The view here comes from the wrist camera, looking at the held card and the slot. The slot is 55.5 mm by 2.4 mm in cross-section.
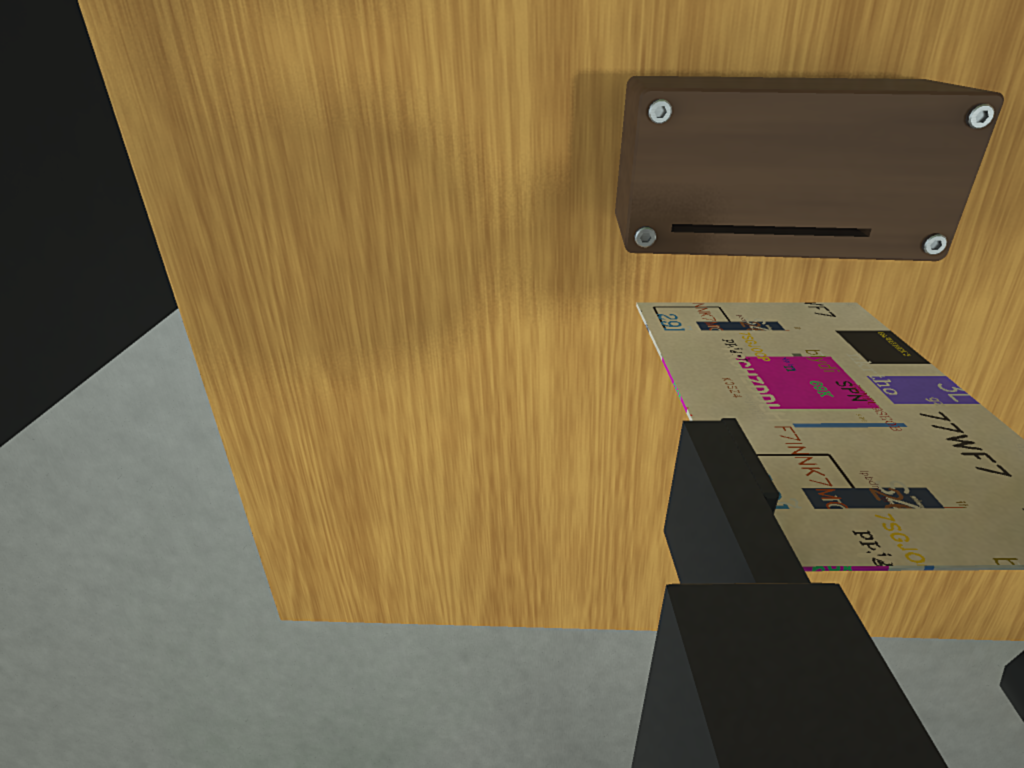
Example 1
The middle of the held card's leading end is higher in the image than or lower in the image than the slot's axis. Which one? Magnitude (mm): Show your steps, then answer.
Tip at x=746, y=303, slot at x=770, y=230
Gap along the axis ≈ 35.2 mm
Pushed straight in, it lands at x=715, y=256
Its miss has a component of 27.5 px down in the image
Scale that way ≈ 3.44 px/mm
Offset = 27.5 / 3.44 = 8.0 mm
So: lower, 8.0 mm

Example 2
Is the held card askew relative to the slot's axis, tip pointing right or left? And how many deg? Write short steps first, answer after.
Tip at x=746, y=303
50 mm back along its center line: x=840, y=415
If it were straight, that would be at x=818, y=414
The difference has a component of 23.2 px right
At about 5.78 px/mm, that's 23.2 / 5.78 = 4.0 mm
Its tail end leans asin(4.0 / 50) = 5° that way, so its tip points left
So: left, 5°

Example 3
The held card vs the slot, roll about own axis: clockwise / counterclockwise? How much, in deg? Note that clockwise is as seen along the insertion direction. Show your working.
Across its tip, its midline runs from x=641, y=303 to x=849, y=303
Matched to the slot, that would run from x=641, y=303 to x=849, y=303
So it's rolled about 0°
So: 0°
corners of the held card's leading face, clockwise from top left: x=642, y=302, x=850, y=302, x=849, y=305, x=641, y=305
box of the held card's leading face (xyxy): [641, 302, 850, 305]
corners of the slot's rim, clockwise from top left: x=672, y=223, x=871, y=228, x=869, y=237, x=671, y=232
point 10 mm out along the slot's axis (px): x=780, y=241
